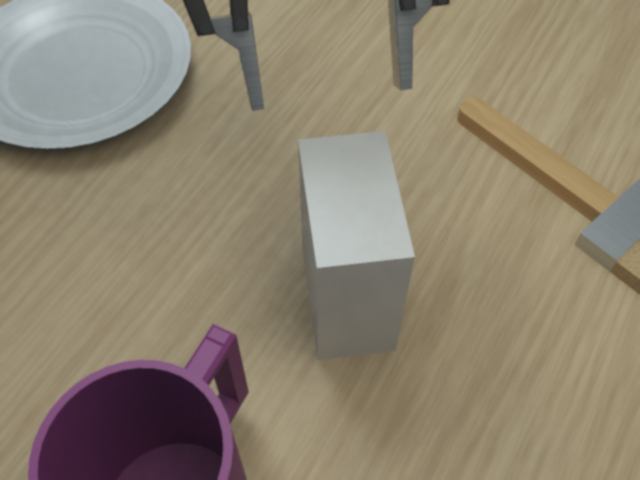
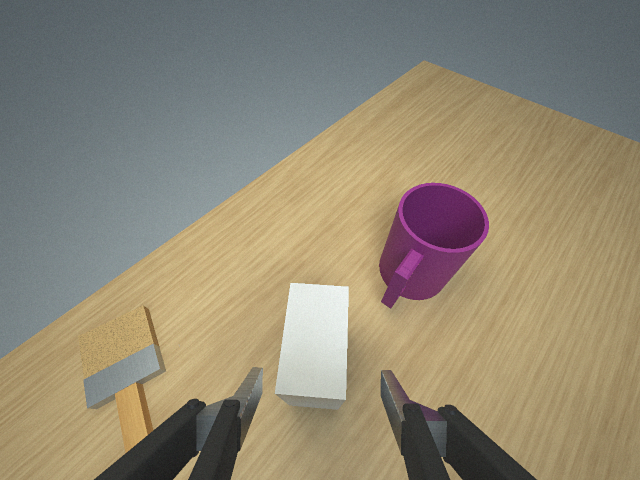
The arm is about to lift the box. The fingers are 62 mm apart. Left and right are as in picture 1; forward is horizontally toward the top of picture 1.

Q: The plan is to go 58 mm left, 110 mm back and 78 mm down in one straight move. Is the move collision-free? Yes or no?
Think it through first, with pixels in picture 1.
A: Path of the gripper's tip: (330, 97) to (205, 390)
Height above the table: 132 mm to 54 mm
After 54 mm, a finger hits the box at (348, 190).
Answer: No
